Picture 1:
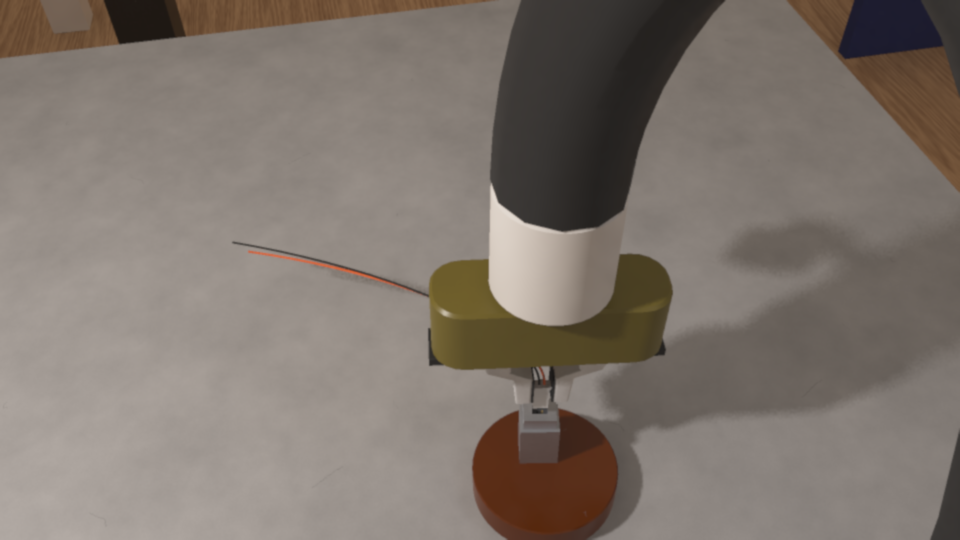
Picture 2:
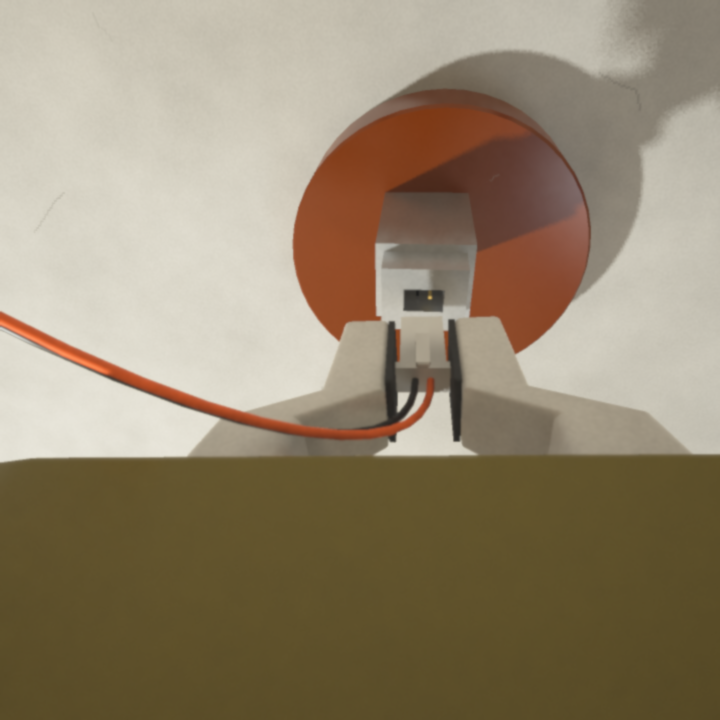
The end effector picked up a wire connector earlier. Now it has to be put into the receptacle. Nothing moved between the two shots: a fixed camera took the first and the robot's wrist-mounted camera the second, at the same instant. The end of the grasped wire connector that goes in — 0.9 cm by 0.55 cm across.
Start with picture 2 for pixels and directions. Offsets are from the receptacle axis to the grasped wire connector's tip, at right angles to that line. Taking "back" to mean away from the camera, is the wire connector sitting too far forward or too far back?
too far back
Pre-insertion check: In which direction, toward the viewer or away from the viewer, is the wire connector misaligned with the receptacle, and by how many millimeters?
Away from the viewer, 2 mm
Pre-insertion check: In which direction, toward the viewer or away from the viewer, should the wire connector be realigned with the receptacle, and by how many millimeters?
Toward the viewer, 2 mm
